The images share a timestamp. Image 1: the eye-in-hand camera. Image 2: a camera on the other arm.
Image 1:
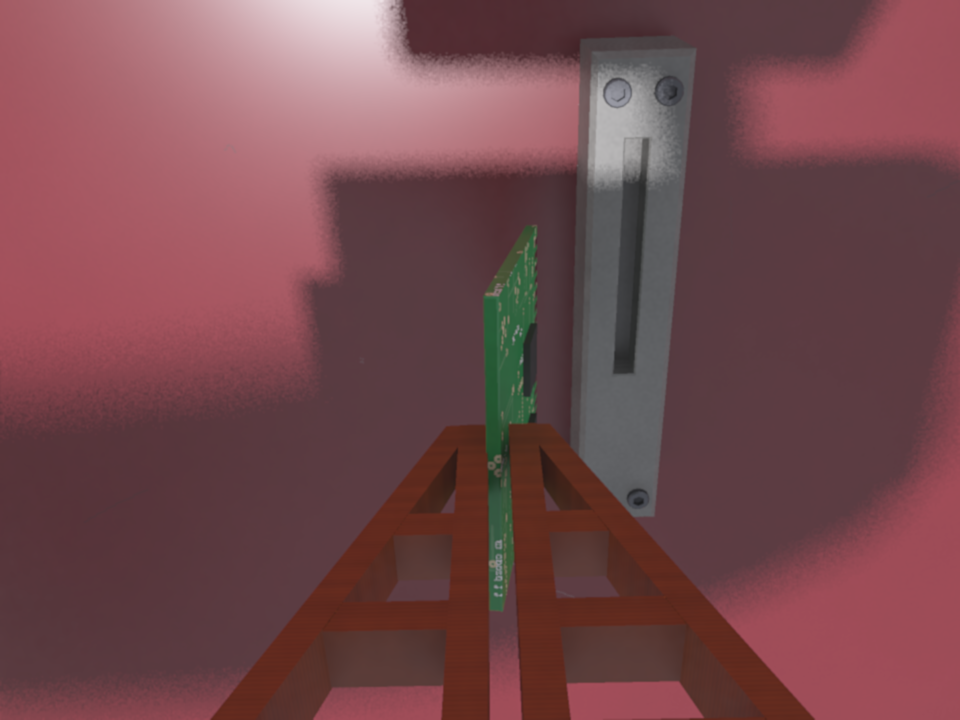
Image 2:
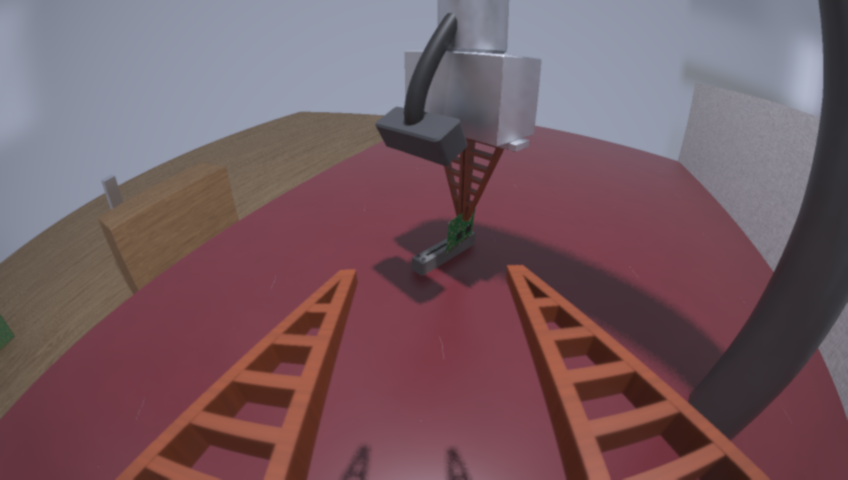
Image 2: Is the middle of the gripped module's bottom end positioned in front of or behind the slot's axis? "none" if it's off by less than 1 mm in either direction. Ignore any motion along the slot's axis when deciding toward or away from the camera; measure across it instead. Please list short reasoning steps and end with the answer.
Image 2: leading end at (458, 244), slot at (439, 247)
Image 1: leading end at (531, 345), slot at (630, 265)
Let g be the gap along the axis, d the offset away from image 2's camera, and s the offset to the right in image 2
s ≈ 18.9 mm
In image 2 it looks 4.5 mm out along the axis: 0.83 g + 0.55 d - 0.02 s = 4.5
In image 1 it looks 5.2 mm out along the axis: 0.41 g + 0.89 d + 0.22 s = 5.2
Solving: g = 7.3 mm, d = -2.2 mm
Final answer: in front

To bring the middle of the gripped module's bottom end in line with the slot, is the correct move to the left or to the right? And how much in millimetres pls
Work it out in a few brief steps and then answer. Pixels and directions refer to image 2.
Leading end at (458, 244), slot at (439, 247)
Gap along the axis ≈ 7.2 mm
Pushed straight in, it lands at (458, 250)
Its miss has a component of 18.4 px to the right
Scale that way ≈ 0.97 px/mm
Offset = 18.4 / 0.97 = 19.0 mm
Final answer: left, 19.0 mm

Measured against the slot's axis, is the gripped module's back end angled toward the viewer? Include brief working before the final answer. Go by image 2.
If it were straight, the gripped module would be seen about 57° from end-on
It's seen about 45° from end-on
Its back end leans 57 - 45 = 12° toward the viewer, so its leading end points away from the viewer
Final answer: yes

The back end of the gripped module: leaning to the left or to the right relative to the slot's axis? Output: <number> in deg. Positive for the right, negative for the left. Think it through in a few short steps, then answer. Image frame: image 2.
Leading end at (458, 244)
30 mm back along its center line: (461, 222)
If it were straight, that would be at (461, 218)
The difference has a component of 0.6 px to the right
At about 1.04 px/mm, that's 0.6 / 1.04 = 0.6 mm
Its back end leans asin(0.6 / 30) = 1° that way, so its leading end points to the left
Final answer: 1
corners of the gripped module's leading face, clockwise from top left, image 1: (526, 225), (537, 225), (536, 454), (526, 453)
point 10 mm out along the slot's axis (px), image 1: (641, 290)
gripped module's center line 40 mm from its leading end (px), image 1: (495, 458)
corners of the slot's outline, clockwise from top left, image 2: (425, 254), (451, 239), (453, 241), (427, 255)
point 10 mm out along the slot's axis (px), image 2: (440, 239)
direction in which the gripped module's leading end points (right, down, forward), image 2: [-0.02, 0.71, 0.71]
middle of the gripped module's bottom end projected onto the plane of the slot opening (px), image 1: (529, 325)

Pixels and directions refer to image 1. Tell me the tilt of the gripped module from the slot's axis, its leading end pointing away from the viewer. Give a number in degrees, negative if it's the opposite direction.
11

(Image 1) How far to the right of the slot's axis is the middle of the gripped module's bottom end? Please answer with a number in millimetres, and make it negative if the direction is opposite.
-18.2
